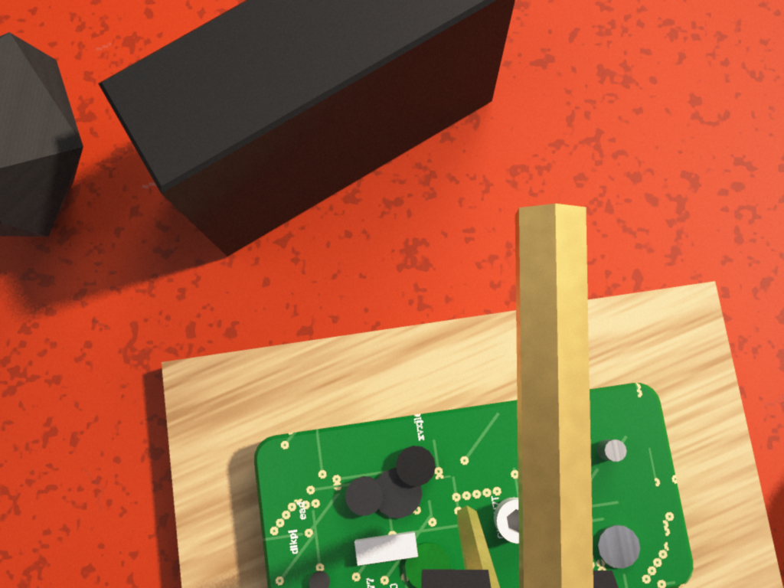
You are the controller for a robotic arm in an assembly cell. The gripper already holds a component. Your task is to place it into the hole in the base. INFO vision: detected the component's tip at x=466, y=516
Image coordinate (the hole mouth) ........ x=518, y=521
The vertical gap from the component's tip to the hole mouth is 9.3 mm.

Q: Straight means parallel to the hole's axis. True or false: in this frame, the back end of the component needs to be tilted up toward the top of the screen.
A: True
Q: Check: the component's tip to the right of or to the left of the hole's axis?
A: Left
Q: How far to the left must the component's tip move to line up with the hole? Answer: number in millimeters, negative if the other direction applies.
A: -8.2
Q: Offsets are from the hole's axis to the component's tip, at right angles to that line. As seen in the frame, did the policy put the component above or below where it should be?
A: Above
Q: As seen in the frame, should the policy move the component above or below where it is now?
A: Below
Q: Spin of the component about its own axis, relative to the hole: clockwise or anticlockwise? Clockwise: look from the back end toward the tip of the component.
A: Clockwise
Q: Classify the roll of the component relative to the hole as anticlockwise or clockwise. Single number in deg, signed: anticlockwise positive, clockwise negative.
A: -8
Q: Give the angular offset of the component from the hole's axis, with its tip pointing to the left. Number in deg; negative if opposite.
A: -1
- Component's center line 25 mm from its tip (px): x=477, y=563
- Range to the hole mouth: 12.2 cm
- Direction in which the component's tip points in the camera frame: [0.05, 0.09, 1.00]
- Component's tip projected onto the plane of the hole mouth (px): x=462, y=510
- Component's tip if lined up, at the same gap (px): x=526, y=528
